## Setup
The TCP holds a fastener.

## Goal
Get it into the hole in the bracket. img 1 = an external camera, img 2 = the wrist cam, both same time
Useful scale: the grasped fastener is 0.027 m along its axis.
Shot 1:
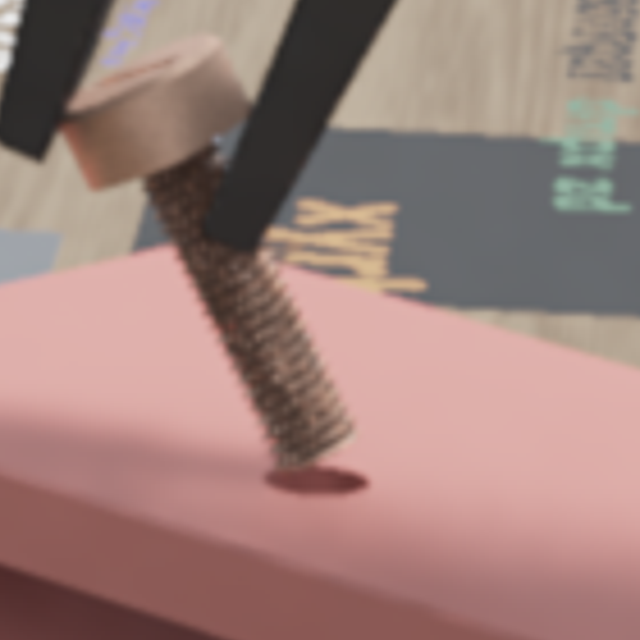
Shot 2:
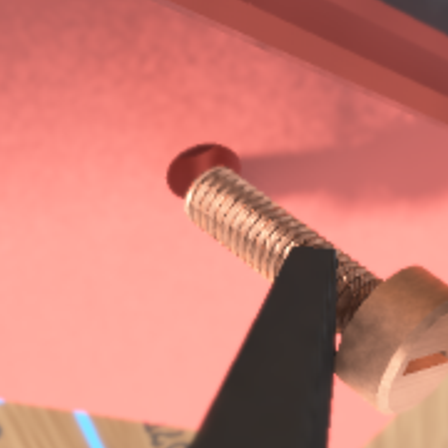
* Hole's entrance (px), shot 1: (316,480)
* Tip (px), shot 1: (320,453)
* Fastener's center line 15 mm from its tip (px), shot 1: (216,240)
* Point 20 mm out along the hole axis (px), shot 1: (329,168)
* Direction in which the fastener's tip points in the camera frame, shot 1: [0.44, 0.85, 0.29]
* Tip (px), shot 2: (208,193)
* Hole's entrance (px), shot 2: (203,173)
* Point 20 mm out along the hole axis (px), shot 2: (261,341)
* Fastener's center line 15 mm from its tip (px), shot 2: (327,283)
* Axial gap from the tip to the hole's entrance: 1.4 mm
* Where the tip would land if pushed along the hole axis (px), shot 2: (204,182)
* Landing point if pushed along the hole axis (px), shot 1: (319,475)

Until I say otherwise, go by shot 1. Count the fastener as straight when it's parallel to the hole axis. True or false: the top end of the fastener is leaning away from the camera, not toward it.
True

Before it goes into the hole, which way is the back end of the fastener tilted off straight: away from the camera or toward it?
The back end is tilted 4° away from the camera.

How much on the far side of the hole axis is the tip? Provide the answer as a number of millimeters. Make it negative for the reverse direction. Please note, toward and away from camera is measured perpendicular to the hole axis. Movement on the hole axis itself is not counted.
1.1

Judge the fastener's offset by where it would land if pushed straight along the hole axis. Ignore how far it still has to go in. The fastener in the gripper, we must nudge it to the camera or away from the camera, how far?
To the camera, 1.1 mm.

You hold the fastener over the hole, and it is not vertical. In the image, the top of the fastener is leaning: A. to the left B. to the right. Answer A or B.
A

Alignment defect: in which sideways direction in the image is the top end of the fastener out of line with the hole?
Left
